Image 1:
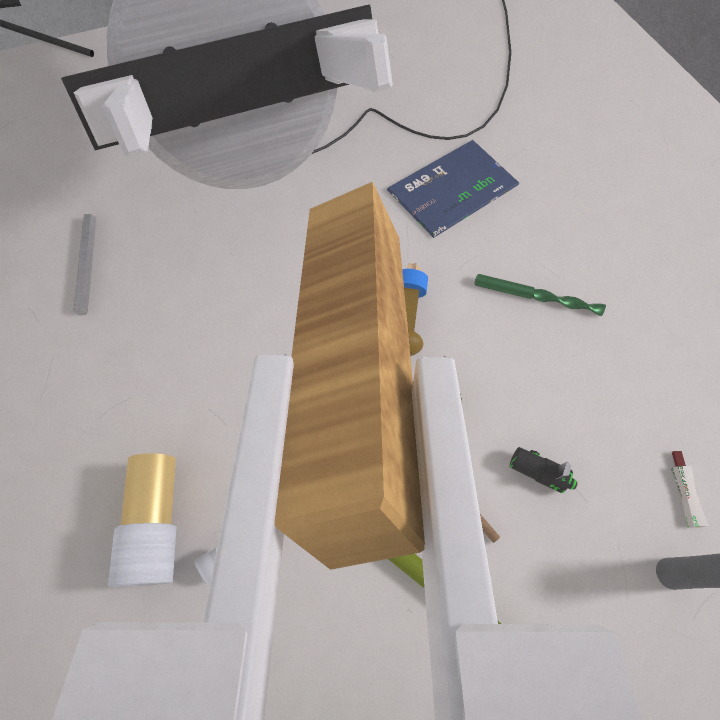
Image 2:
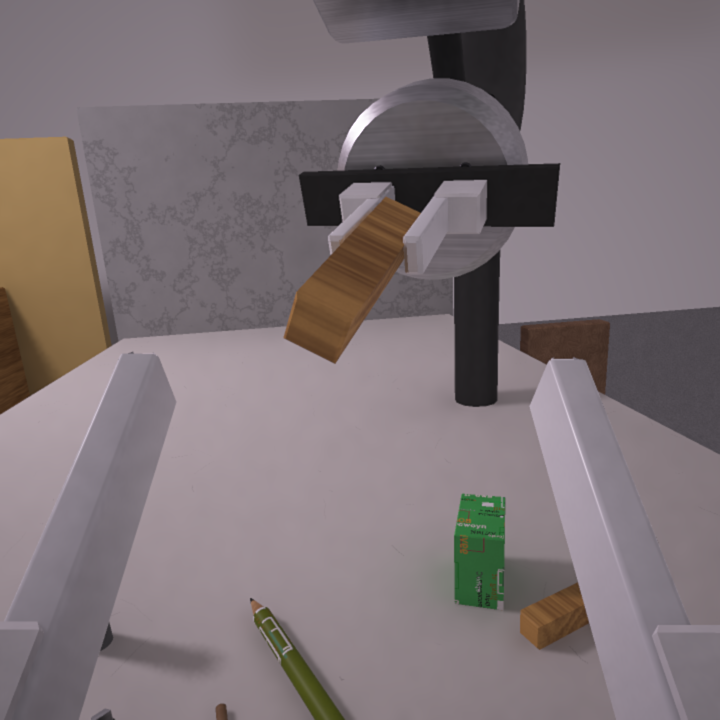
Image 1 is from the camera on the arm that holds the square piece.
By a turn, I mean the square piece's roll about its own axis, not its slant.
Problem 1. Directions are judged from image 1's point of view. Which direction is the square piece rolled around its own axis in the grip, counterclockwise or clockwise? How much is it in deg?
Counterclockwise, 26 degrees
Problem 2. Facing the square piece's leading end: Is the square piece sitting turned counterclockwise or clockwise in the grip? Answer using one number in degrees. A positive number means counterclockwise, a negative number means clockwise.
-26
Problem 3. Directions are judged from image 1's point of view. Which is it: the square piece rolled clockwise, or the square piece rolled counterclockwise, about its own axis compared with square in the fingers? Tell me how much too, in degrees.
Counterclockwise, 26 degrees
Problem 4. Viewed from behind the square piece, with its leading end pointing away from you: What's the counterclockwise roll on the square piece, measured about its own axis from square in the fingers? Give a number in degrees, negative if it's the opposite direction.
26
